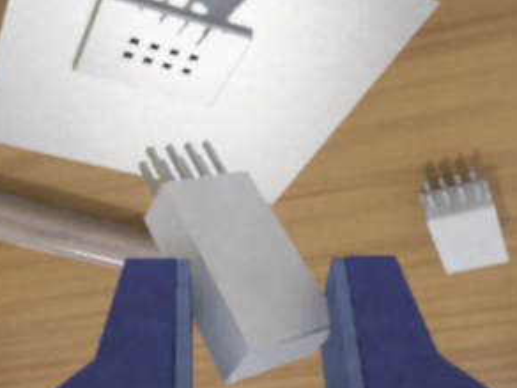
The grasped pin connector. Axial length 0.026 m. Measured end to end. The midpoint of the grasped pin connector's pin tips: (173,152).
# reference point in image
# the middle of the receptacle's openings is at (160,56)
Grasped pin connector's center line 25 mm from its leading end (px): (281,347)
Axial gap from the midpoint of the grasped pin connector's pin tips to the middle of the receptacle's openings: 12.1 mm
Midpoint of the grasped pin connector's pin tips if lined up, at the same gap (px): (156,132)
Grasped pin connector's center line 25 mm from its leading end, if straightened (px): (166,369)
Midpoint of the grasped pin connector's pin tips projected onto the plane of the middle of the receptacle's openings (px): (176,76)

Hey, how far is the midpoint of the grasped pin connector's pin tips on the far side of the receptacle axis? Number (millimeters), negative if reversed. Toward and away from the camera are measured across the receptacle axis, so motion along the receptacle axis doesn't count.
3.4

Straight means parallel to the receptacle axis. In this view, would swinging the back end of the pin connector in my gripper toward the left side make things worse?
No

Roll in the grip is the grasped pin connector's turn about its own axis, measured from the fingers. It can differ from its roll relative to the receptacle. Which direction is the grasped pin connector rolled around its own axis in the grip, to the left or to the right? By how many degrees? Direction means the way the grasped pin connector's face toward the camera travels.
Right, 25°
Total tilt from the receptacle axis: 26°
